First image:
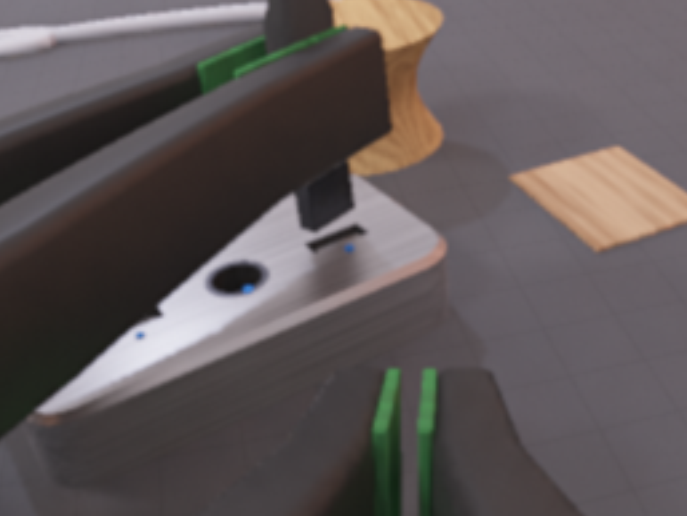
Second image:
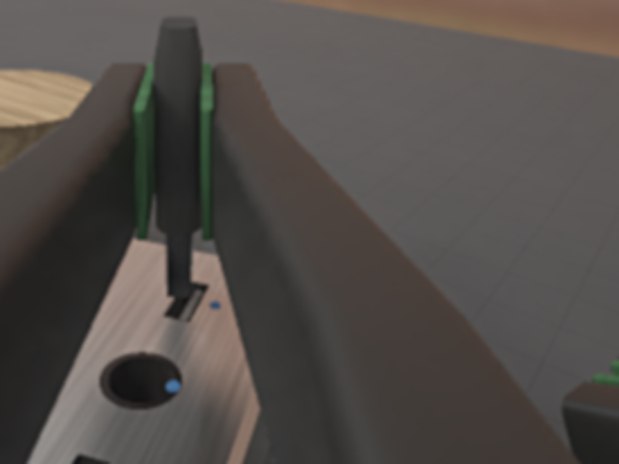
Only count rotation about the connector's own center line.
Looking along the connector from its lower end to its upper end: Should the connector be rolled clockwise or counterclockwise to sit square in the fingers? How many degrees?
0°
